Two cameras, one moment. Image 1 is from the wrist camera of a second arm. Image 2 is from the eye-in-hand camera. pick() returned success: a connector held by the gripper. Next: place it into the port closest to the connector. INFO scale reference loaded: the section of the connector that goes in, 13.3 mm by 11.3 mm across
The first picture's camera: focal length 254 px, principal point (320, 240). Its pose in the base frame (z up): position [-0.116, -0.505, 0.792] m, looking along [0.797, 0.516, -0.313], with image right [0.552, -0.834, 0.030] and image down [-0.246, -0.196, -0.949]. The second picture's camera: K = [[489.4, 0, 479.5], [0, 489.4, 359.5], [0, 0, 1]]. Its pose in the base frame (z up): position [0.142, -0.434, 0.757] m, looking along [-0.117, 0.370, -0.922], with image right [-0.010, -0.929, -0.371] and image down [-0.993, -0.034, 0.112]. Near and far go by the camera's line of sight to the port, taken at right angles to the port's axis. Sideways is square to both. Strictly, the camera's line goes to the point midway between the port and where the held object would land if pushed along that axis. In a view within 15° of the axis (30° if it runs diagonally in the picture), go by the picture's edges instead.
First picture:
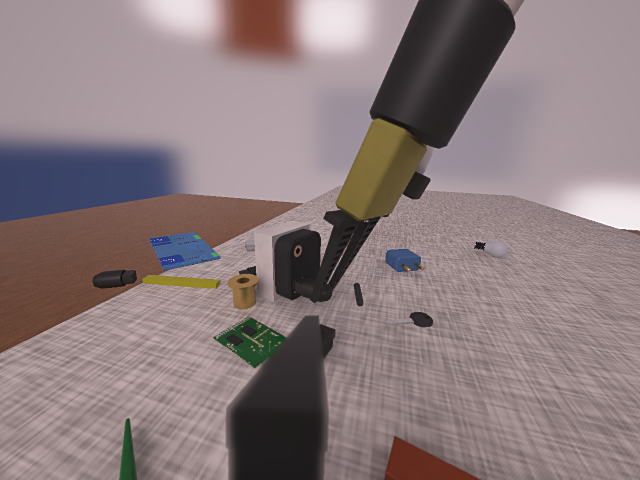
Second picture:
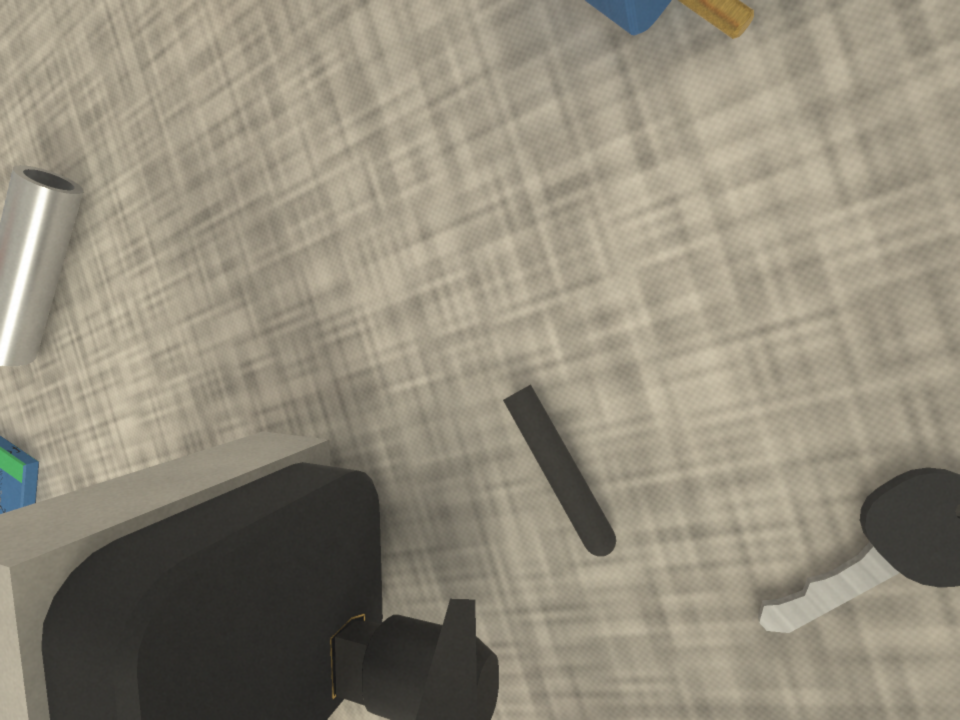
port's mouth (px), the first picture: (297, 285)
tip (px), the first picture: (298, 285)
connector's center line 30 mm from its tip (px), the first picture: (324, 292)
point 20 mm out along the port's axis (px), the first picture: (314, 291)
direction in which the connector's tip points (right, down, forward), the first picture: [-0.86, -0.15, 0.48]
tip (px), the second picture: (351, 652)
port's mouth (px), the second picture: (349, 650)
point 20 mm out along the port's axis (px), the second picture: (425, 674)
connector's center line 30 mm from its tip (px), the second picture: (467, 685)
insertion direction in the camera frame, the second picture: [-0.93, -0.04, 0.37]
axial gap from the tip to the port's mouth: 0.0007 m
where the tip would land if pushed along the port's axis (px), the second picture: (348, 651)
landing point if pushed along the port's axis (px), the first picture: (297, 285)

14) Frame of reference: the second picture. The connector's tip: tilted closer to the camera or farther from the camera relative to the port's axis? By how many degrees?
farther, 4°

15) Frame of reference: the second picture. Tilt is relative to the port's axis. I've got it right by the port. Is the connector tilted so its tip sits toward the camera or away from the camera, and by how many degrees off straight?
Tip away from the camera, 4°

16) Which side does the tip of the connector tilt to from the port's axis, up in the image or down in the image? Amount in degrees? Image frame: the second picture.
down, 1°

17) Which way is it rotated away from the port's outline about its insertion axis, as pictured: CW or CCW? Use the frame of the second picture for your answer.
CW

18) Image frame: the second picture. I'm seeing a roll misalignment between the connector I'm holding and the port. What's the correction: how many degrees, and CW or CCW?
6° CCW

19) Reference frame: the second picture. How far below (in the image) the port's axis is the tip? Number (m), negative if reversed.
0.0002

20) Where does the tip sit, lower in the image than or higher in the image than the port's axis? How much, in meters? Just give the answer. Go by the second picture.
lower, 0.0002 m
